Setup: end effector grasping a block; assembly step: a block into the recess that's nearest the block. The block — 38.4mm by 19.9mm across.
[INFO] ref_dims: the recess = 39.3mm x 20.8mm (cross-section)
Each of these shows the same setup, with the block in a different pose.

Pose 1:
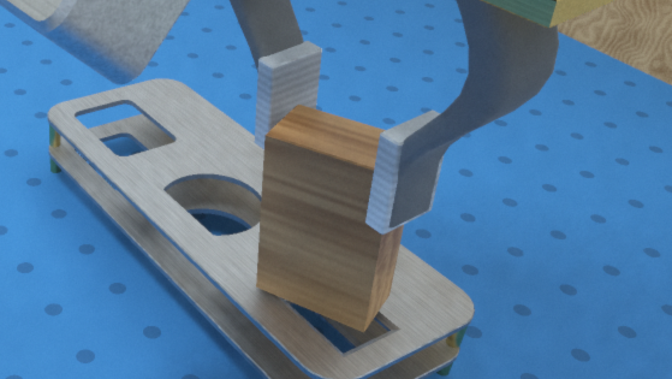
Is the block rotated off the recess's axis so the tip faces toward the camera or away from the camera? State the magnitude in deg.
Away, 3 degrees
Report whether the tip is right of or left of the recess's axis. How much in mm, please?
Left, 2.1 mm
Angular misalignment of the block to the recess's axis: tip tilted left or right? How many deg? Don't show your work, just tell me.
Right, 4 degrees

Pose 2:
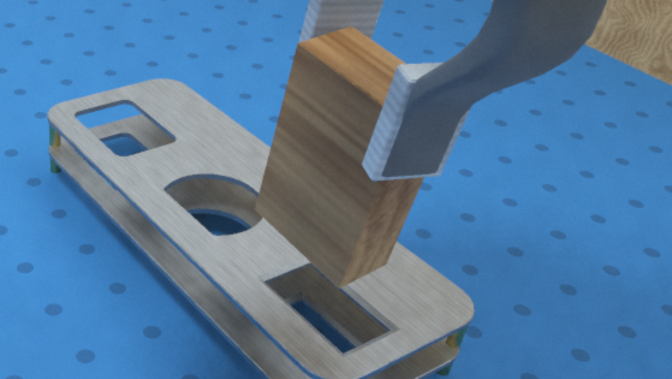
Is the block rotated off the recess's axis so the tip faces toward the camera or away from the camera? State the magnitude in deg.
Away, 5 degrees
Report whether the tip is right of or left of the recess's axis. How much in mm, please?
Left, 7.0 mm
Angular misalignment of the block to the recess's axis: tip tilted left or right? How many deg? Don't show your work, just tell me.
Left, 5 degrees

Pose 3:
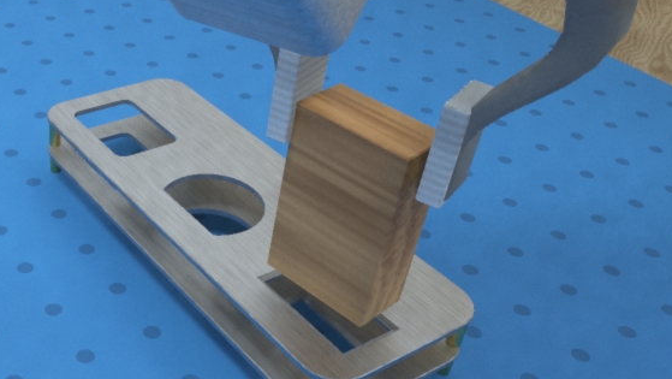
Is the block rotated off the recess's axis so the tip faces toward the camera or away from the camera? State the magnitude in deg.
0 degrees
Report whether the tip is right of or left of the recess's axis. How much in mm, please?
Right, 0.1 mm
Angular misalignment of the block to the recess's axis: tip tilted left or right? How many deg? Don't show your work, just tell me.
0 degrees

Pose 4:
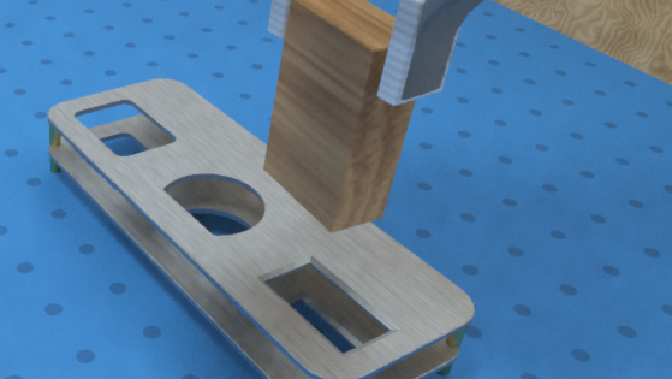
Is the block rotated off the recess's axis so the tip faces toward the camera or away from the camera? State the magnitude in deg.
0 degrees
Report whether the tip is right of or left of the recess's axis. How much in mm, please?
Left, 9.7 mm
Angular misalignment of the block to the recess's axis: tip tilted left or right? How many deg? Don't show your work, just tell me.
0 degrees
